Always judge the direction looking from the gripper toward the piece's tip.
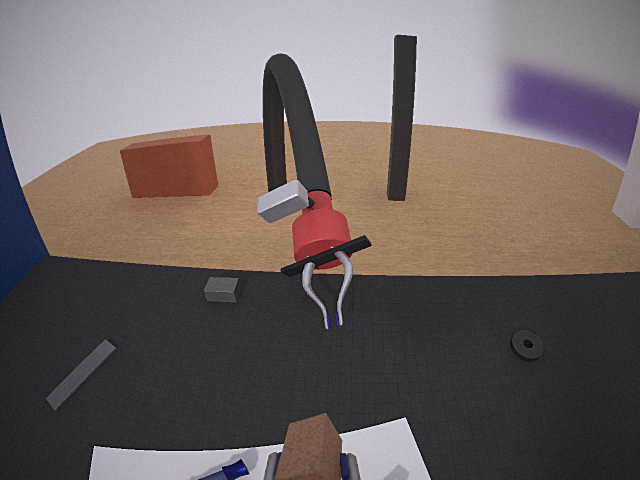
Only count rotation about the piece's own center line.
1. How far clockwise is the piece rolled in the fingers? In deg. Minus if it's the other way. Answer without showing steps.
-26
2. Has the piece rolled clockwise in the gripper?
no
